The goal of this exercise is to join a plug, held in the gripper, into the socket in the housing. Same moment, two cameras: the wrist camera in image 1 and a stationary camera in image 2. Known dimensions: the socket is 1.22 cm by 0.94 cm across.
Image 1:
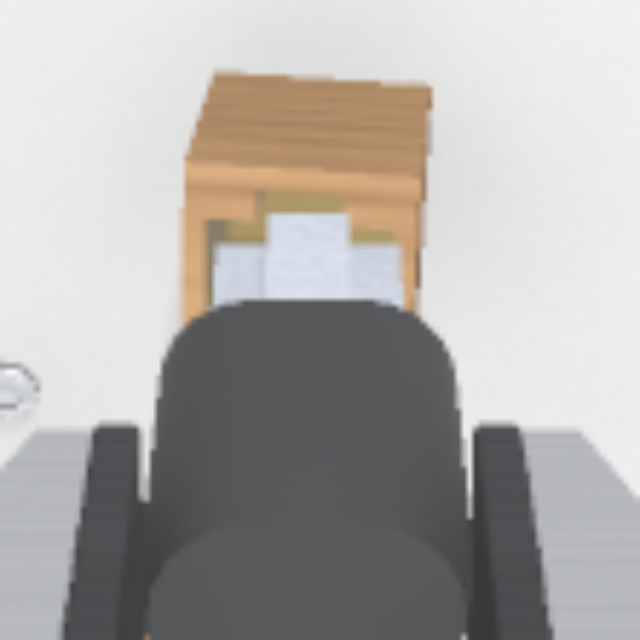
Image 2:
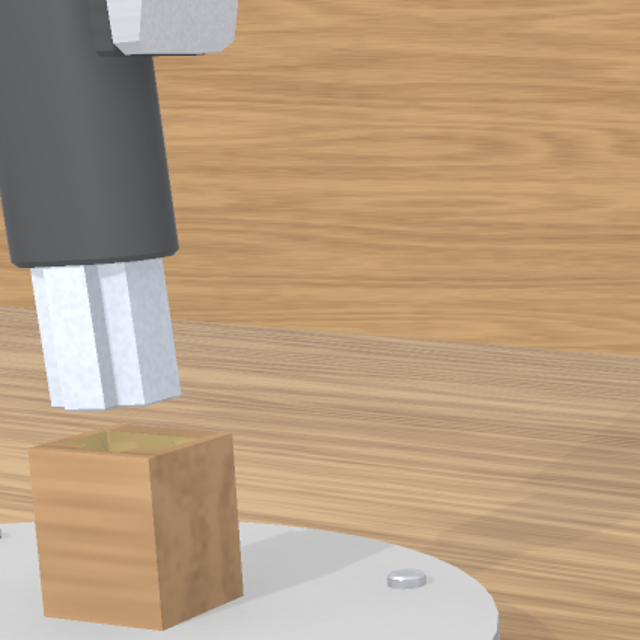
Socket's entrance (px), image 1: [297, 276]
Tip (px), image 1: [308, 292]
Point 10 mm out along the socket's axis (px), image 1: [285, 337]
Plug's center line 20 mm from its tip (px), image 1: [307, 425]
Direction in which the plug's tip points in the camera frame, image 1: [0.00, -0.48, 0.88]
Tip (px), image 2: [117, 402]
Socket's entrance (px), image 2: [131, 440]
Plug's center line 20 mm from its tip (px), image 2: [88, 212]
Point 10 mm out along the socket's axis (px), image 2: [123, 347]
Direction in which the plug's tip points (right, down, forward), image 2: [0.07, 0.97, 0.24]
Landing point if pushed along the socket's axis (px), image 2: [120, 441]
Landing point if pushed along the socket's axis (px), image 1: [312, 268]

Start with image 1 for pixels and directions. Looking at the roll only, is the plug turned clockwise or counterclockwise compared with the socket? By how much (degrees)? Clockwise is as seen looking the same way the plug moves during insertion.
2 deg counterclockwise

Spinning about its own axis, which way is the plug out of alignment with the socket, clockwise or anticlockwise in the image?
It's out anticlockwise.

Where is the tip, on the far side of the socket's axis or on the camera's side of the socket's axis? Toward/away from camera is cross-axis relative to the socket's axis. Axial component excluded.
Camera's side

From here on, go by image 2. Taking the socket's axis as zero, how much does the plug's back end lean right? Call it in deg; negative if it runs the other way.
-3

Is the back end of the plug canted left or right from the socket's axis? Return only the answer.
Left

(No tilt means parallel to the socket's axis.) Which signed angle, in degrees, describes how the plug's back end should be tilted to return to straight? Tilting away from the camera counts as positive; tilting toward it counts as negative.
-3°

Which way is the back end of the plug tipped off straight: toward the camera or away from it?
The back end is tipped away from the camera.
